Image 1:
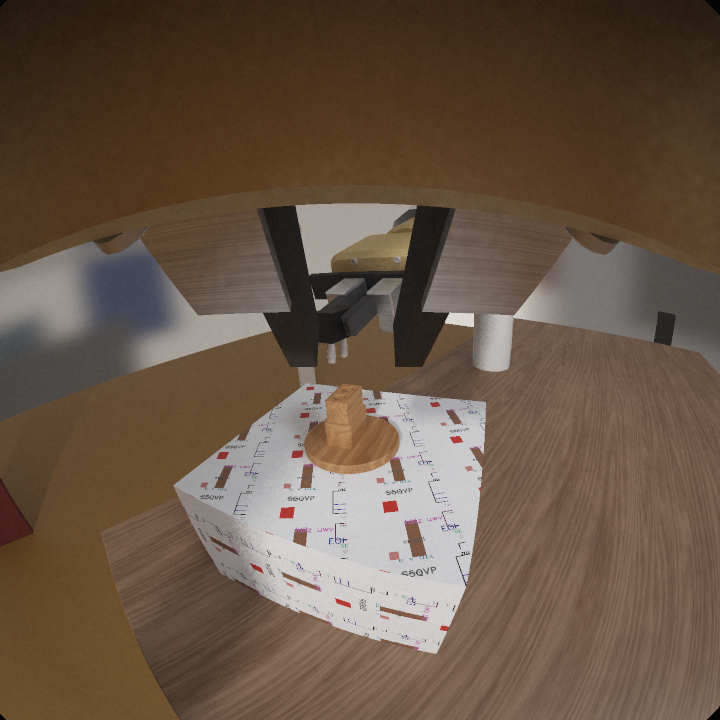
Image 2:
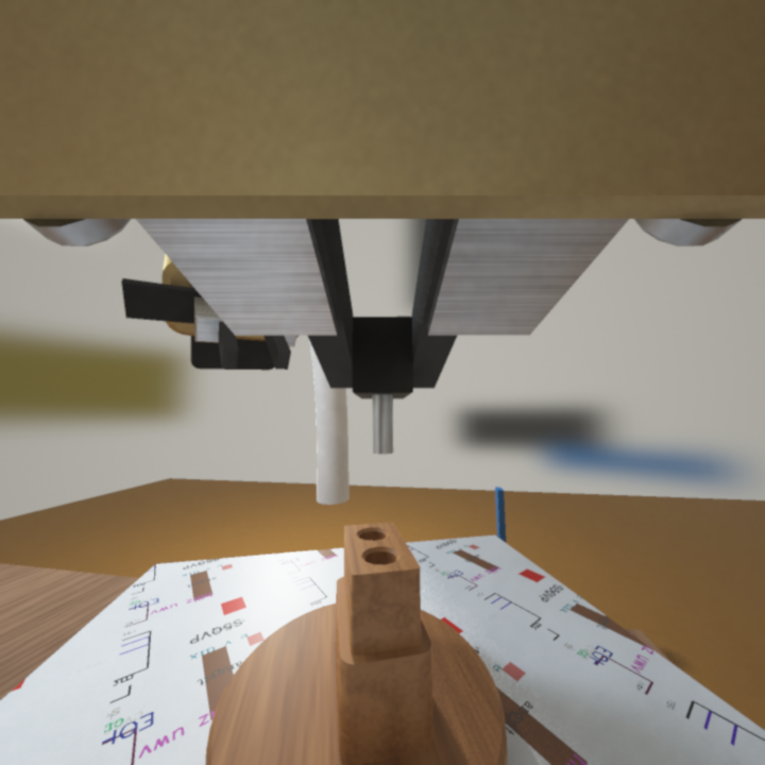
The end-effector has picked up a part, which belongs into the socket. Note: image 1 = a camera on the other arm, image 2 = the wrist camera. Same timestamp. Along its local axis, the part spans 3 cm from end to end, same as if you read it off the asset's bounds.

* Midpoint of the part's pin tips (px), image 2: (382, 449)
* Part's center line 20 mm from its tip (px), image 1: (335, 326)
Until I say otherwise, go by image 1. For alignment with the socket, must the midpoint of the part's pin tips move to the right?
Yes
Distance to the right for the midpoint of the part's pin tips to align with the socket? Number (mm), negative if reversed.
1.8
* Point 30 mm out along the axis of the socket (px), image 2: (376, 417)
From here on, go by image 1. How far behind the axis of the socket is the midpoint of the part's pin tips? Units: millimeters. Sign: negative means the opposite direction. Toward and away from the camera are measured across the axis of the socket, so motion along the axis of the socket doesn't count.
0.4
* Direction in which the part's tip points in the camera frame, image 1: [0.06, 0.94, 0.33]
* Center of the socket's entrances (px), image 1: (344, 392)
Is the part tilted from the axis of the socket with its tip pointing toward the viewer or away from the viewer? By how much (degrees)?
0°
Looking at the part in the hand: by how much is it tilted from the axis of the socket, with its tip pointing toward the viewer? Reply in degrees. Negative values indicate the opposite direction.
0
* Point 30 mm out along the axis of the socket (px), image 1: (340, 346)
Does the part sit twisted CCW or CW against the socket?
It sits twisted 10° CW.
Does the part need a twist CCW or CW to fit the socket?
It needs a 10° twist CCW.
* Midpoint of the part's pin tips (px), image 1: (338, 359)
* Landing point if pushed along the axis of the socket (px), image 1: (341, 392)
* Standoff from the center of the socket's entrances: 22.0 mm
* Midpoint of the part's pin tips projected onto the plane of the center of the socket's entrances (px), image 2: (383, 542)
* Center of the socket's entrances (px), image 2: (376, 543)
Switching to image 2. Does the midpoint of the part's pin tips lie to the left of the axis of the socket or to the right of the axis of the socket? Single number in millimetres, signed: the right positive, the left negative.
1.7
